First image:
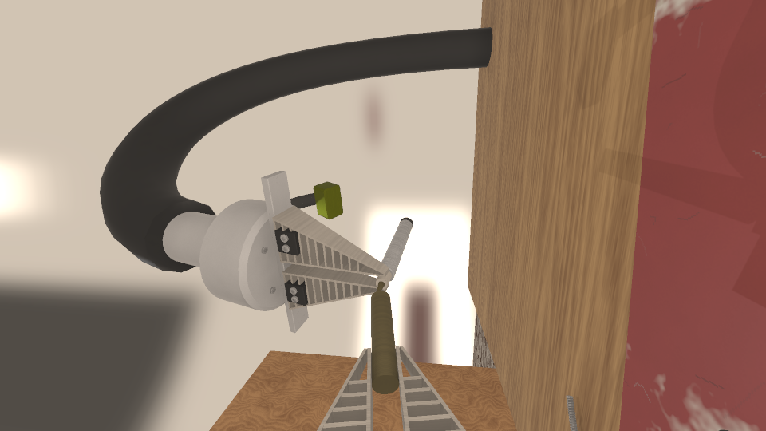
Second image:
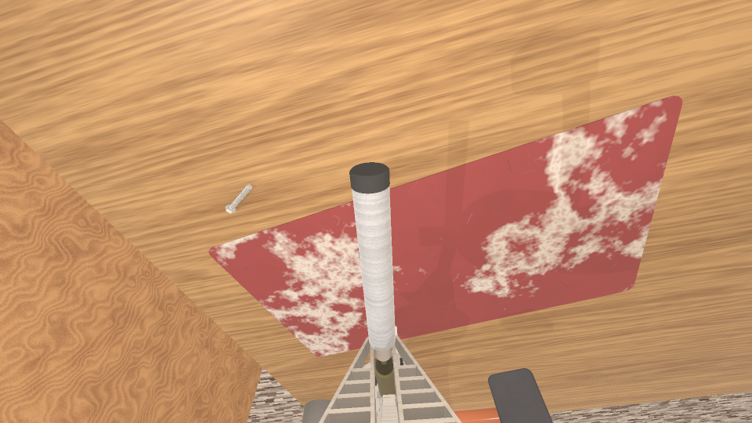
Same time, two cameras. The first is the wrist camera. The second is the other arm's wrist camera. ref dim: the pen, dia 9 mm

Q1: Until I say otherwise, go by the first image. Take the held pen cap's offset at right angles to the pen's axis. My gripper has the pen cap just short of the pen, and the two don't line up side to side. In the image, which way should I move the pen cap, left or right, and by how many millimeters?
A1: Left, 2.7 mm

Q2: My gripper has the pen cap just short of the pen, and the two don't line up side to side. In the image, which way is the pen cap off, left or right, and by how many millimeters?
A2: Right, 2.7 mm

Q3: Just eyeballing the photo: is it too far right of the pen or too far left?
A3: It's too far right.

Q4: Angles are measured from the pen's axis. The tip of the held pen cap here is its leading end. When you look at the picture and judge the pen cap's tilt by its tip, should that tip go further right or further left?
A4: The tip should go further right.

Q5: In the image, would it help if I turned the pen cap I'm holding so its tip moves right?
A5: Yes

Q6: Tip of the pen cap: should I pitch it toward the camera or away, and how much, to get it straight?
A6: Toward, 6°

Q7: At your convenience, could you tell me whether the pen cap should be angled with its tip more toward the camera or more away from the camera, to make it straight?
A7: Toward

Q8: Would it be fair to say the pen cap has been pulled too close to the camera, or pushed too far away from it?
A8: pulled
